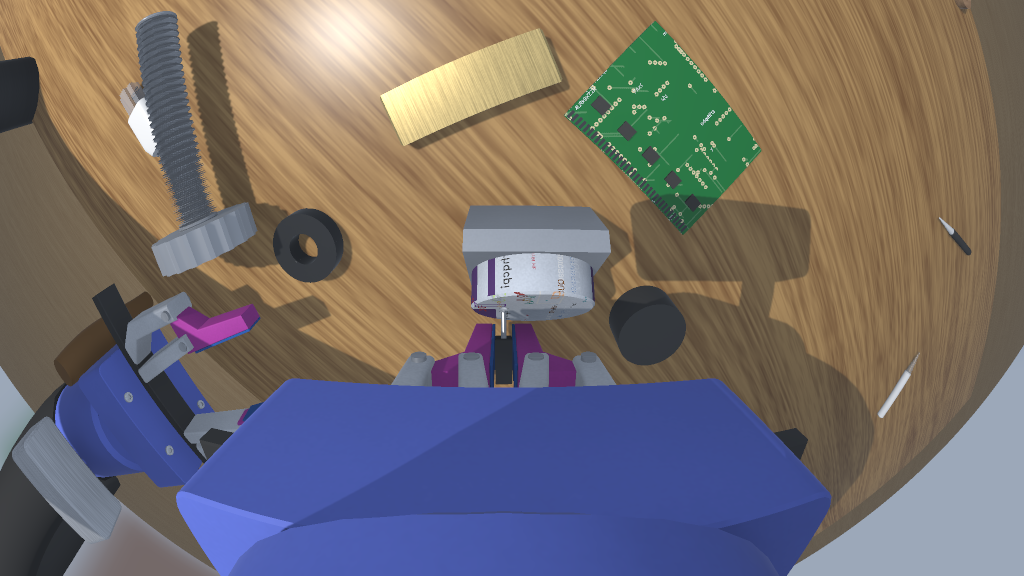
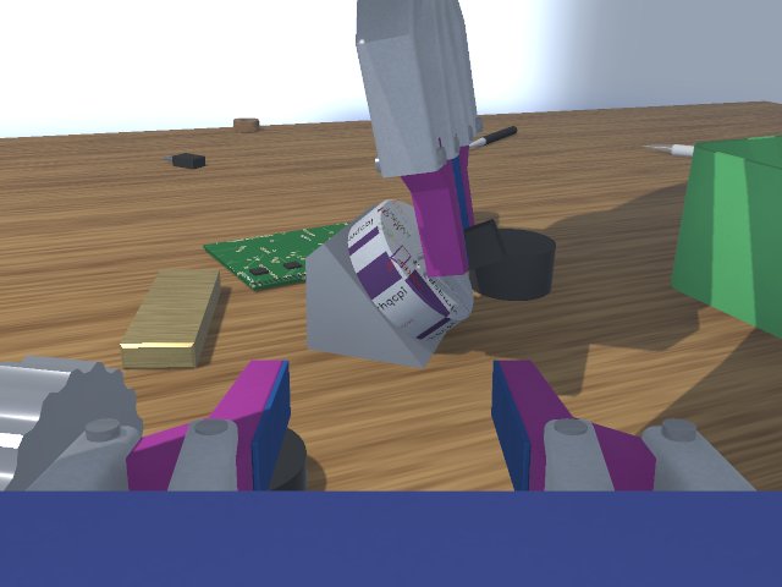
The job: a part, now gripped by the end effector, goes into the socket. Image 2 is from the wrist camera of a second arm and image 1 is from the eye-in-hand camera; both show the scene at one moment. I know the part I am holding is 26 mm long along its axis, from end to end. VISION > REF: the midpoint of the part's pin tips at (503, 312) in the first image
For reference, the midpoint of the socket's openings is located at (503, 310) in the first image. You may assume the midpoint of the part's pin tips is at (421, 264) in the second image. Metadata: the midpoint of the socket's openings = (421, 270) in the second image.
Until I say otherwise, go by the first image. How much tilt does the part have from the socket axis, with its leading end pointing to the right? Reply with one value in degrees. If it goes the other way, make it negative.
-0.2
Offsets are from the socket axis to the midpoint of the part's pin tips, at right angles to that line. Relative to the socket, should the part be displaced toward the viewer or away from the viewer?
Away from the viewer
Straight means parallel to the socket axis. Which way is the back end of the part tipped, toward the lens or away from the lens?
Away from the lens
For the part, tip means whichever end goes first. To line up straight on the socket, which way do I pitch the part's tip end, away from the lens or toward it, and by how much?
Away from the lens, 16.6°
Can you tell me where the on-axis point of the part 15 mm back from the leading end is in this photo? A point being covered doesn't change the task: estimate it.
(503, 353)
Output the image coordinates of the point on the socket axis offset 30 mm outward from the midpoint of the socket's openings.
(503, 392)
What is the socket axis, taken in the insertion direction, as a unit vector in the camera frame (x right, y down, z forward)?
[0.00, -0.96, 0.26]
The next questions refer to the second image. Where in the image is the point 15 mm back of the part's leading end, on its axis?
(466, 249)
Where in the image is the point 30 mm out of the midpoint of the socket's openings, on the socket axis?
(498, 214)
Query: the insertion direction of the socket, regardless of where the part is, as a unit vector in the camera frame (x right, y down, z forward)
[-0.72, 0.52, 0.45]
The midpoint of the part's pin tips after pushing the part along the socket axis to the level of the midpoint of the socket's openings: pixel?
(418, 266)
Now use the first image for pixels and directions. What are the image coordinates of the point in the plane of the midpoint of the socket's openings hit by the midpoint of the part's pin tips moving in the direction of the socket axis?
(503, 309)
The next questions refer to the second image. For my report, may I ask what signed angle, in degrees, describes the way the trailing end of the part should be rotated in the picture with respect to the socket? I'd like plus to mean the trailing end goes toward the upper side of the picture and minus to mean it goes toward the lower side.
+16.5°
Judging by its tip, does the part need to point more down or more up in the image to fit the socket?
down
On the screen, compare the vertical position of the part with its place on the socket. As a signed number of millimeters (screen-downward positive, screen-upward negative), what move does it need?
+1.5 mm
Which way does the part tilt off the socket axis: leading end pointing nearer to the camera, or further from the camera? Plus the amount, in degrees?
2.0° nearer
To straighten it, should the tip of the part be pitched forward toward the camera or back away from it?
The tip should be pitched back away from the camera.
